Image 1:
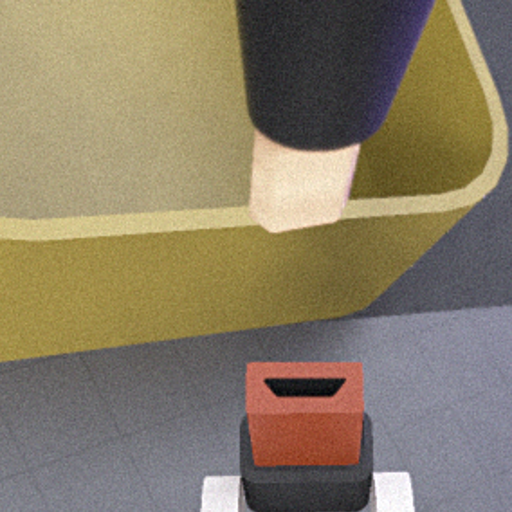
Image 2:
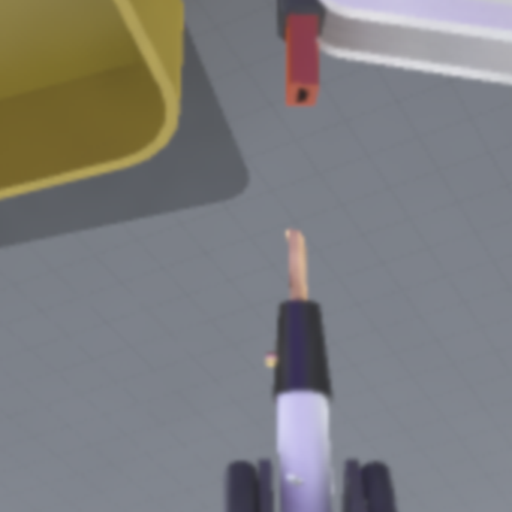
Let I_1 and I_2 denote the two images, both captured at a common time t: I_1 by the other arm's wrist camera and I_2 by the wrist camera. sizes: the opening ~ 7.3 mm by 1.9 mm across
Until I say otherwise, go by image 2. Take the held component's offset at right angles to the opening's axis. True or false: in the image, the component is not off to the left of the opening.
False
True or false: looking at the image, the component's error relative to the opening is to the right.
False
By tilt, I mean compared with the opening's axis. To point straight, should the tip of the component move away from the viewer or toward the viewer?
toward
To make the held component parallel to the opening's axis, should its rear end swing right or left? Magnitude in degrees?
left, 0.9°
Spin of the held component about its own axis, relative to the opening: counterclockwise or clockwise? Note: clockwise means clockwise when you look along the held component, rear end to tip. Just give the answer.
counterclockwise
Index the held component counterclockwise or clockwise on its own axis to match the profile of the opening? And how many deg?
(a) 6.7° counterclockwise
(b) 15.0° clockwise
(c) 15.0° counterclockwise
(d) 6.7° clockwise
b
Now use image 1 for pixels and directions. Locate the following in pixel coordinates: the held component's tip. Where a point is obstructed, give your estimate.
[301, 217]
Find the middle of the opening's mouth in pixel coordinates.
[304, 387]
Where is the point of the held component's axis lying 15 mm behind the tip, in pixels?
[324, 65]
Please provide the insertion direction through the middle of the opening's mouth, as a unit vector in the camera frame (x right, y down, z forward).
[-0.04, 0.35, 0.94]
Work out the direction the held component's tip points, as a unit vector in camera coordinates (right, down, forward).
[-0.14, 0.34, 0.93]
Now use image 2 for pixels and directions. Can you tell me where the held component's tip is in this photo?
[297, 235]
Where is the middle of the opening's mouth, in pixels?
[302, 95]
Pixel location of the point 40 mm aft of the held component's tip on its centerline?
[306, 499]
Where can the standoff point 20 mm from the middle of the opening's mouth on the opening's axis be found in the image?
[305, 210]
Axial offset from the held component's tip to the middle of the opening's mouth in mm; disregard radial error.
24.2 mm
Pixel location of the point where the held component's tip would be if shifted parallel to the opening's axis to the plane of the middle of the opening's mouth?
[294, 95]
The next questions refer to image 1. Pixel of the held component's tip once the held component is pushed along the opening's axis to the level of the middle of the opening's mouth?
[305, 373]
